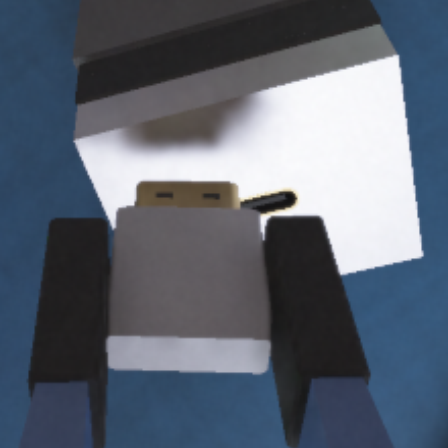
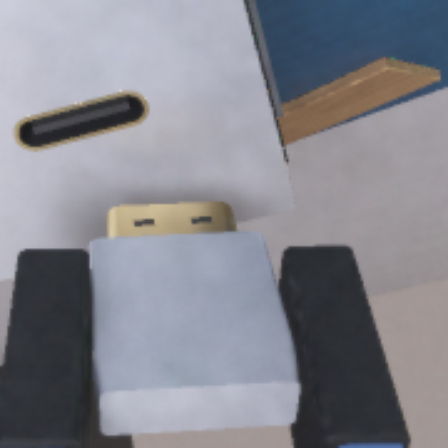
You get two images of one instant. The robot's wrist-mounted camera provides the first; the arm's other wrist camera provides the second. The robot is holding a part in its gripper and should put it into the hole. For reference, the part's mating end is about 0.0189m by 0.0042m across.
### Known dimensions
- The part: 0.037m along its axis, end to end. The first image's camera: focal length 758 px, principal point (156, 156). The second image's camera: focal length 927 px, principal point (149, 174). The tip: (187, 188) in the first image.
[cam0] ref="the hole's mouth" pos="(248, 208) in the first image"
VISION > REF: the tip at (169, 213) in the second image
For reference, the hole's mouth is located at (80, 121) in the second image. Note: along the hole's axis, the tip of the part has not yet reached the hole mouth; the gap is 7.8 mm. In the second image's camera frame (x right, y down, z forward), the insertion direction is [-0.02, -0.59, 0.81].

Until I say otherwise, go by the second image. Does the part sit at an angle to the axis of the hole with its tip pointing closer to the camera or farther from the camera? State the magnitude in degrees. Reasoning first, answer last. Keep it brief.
If it were straight, the part would be seen about 39° from end-on
It's seen about 38° from end-on
Its tail end leans 39 - 38 = 1° closer to the camera, so its tip points farther from the camera
Final answer: 1 deg farther

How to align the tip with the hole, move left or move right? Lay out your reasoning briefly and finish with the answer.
Tip at (169, 213), hole at (80, 121)
Gap along the axis ≈ 7.8 mm
Pushed straight in, it lands at (167, 182)
Its miss has a component of 86.5 px right
Scale that way ≈ 6.55 px/mm
Offset = 86.5 / 6.55 = 13.2 mm
Final answer: Left

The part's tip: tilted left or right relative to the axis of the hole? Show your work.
Tip at (169, 213)
30 mm back along its center line: (192, 362)
If it were straight, that would be at (179, 365)
The difference has a component of 12.9 px right
At about 8.08 px/mm, that's 12.9 / 8.08 = 1.6 mm
Its tail end leans asin(1.6 / 30) = 3° that way, so its tip points left
Final answer: Left

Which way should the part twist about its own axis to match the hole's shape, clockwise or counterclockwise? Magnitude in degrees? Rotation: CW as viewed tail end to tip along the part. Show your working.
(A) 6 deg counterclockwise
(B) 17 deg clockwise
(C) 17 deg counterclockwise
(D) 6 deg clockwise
Across its tip, its midline runs from (107, 216) to (231, 211)
Matched to the hole, that would run from (110, 230) to (229, 196)
So it's rolled about 17° clockwise
Final answer: C

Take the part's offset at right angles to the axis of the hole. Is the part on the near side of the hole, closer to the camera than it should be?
No

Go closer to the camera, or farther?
Closer.
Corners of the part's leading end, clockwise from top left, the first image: (136, 178), (239, 180), (237, 198), (136, 196)
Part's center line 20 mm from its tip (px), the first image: (187, 267)
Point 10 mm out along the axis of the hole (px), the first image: (255, 242)
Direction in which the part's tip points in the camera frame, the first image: [0.03, -0.61, 0.79]
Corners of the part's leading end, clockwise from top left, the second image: (107, 205), (232, 200), (230, 222), (107, 227)
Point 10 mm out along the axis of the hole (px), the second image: (78, 160)
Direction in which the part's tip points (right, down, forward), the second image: [-0.08, -0.58, 0.81]
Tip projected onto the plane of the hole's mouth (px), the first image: (185, 162)
